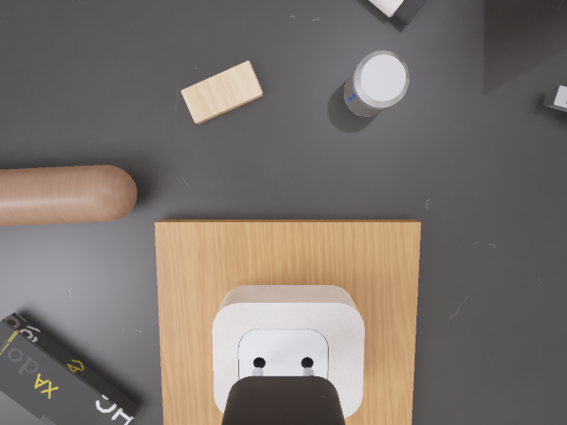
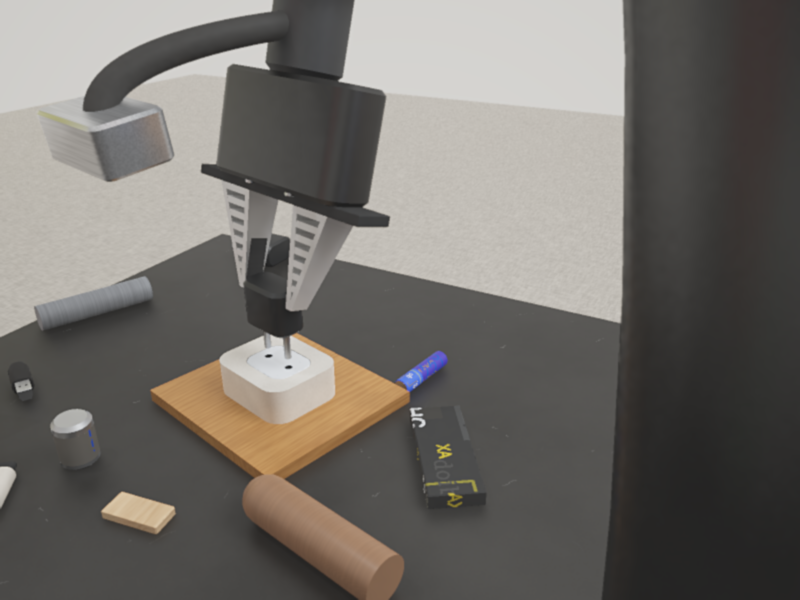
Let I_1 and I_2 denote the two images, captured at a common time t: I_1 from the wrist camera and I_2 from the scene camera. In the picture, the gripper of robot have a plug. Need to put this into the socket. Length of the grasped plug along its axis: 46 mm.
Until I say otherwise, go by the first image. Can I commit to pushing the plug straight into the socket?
Yes. It's lined up and straight, so push it straight in.
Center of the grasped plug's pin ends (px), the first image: (283, 372)
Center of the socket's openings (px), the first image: (283, 362)
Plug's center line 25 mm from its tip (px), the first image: (283, 417)
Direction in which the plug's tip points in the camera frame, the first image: [0.00, -0.12, 0.99]
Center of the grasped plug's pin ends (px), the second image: (278, 352)
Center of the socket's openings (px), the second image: (278, 361)
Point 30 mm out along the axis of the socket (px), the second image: (274, 316)
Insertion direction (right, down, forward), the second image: [0.01, 0.90, 0.44]
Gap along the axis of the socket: 6.1 mm
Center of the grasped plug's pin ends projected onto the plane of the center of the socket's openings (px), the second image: (278, 361)
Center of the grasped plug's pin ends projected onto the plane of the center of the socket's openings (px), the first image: (283, 363)
